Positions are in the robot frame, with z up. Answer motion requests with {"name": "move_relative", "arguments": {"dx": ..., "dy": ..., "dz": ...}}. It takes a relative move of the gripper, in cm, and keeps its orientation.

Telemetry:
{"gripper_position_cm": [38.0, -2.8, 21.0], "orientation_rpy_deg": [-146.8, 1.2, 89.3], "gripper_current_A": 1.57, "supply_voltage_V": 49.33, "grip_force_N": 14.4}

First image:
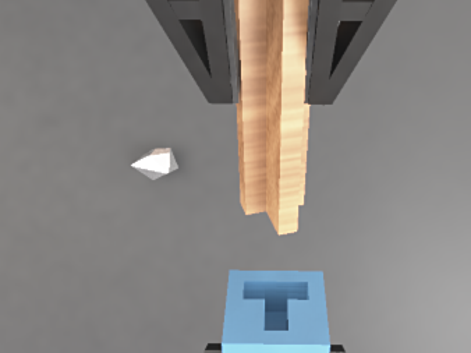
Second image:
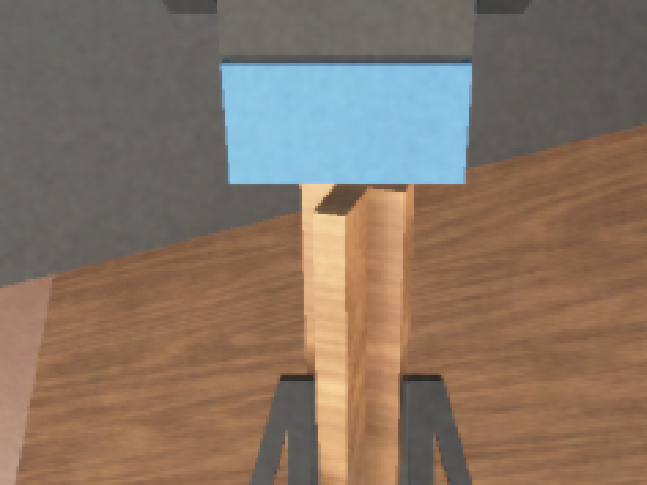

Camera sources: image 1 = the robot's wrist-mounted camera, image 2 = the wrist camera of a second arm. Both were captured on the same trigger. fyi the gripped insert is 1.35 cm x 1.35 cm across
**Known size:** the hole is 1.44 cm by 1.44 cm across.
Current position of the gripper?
[38.0, -2.8, 21.0]
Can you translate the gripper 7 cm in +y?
{"name": "move_relative", "arguments": {"dx": 0.0, "dy": 7.0, "dz": 0.0}}
